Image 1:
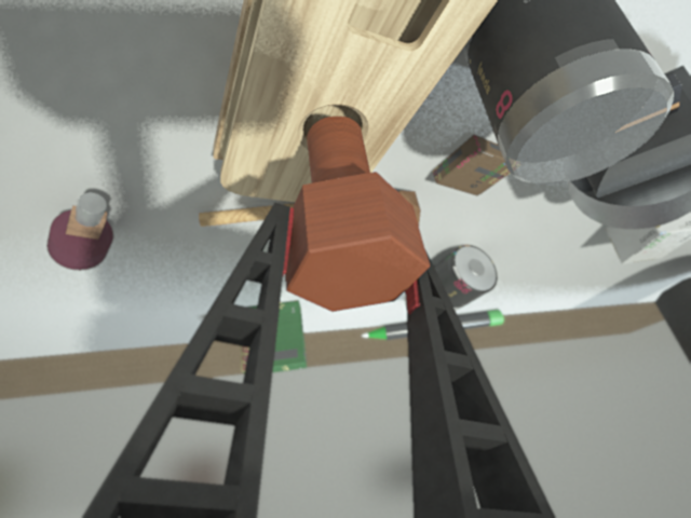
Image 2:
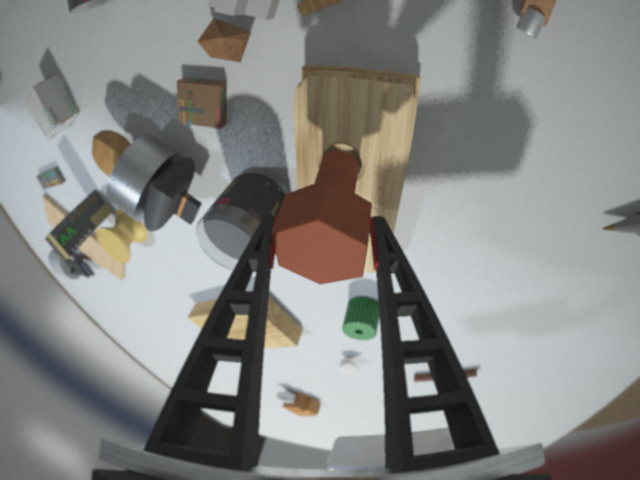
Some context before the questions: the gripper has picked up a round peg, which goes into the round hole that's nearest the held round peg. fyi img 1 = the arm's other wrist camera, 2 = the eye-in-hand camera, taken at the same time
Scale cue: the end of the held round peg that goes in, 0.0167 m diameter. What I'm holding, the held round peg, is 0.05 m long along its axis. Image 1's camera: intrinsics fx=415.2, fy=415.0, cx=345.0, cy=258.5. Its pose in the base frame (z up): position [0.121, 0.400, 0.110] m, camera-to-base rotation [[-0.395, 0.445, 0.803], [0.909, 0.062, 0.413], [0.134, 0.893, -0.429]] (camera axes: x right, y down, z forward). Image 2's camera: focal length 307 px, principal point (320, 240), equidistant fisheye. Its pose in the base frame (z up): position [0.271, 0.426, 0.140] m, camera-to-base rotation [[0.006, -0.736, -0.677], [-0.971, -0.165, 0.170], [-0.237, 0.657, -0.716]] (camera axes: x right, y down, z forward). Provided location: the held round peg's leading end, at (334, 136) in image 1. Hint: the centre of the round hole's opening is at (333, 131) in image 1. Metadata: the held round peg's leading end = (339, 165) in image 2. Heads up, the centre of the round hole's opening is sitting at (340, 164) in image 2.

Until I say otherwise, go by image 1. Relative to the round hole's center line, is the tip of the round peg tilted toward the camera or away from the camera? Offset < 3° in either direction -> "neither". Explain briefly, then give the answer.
If it were straight, the round peg would be seen about 48° from end-on
It's seen about 40° from end-on
Its rear end leans 48 - 40 = 8° toward the camera, so its tip points away from the camera
So: away
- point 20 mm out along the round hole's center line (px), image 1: (342, 186)
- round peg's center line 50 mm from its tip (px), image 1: (357, 279)
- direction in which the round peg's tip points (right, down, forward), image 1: [-0.12, -0.83, 0.55]
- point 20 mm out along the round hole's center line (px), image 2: (331, 188)
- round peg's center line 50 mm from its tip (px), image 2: (319, 256)
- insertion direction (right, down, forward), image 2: [0.24, -0.66, 0.72]
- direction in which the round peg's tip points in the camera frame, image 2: [0.18, -0.75, 0.64]
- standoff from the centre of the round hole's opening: 1.6 mm
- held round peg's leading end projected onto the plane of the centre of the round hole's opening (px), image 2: (340, 163)
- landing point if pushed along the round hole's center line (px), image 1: (333, 132)
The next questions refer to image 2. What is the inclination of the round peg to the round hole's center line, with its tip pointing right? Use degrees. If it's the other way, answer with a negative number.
-5
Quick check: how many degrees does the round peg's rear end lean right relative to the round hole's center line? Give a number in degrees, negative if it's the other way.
5
